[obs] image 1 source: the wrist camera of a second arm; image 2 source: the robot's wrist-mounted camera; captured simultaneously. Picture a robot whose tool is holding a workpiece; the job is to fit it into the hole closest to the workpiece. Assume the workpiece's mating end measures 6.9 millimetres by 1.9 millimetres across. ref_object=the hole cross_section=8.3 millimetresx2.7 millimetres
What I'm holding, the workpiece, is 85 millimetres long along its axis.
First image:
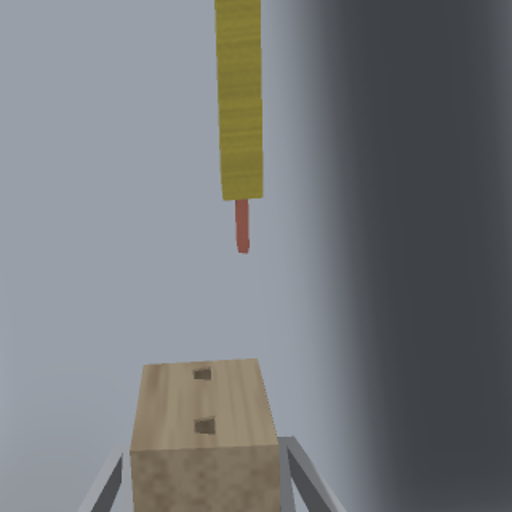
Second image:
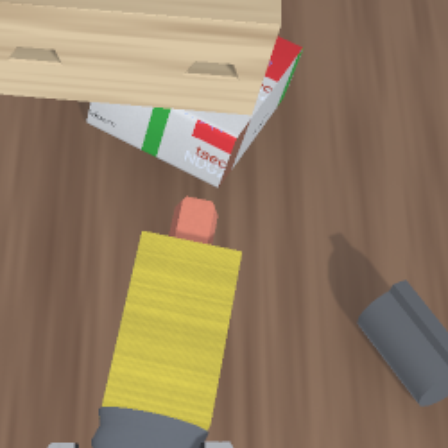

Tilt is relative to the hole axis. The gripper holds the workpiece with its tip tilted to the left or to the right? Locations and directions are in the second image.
The tip is tilted to the right.
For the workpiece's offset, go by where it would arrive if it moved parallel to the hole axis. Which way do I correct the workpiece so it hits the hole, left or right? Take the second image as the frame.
right
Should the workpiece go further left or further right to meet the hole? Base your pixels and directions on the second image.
right
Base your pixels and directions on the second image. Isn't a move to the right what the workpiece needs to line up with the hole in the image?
Yes
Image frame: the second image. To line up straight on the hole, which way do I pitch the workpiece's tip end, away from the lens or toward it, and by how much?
Toward the lens, 2°
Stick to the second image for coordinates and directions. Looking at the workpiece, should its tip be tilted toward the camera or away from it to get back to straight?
toward
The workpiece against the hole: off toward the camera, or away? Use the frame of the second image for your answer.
away
